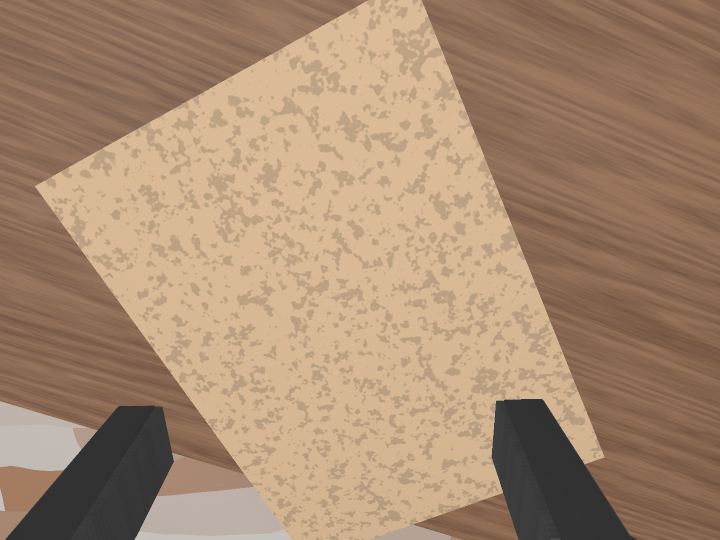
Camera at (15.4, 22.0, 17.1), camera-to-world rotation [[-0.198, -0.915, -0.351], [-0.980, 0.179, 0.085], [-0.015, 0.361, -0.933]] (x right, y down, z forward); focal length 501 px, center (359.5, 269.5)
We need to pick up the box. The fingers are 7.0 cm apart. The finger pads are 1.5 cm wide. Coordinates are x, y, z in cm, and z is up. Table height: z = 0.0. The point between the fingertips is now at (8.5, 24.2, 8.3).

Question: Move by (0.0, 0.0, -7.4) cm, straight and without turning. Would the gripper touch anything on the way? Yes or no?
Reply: Yes

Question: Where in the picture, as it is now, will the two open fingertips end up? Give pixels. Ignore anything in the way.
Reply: (246, 294) and (444, 290)

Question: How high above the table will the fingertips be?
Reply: 0.9 cm

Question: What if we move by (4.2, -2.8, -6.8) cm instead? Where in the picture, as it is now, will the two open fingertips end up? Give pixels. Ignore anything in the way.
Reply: (289, 167) and (517, 160)

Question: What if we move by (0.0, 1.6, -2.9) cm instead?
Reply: (150, 373) and (407, 368)

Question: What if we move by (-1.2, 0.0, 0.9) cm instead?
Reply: (172, 507) and (509, 503)

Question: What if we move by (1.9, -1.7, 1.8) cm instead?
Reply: (188, 403) and (612, 395)
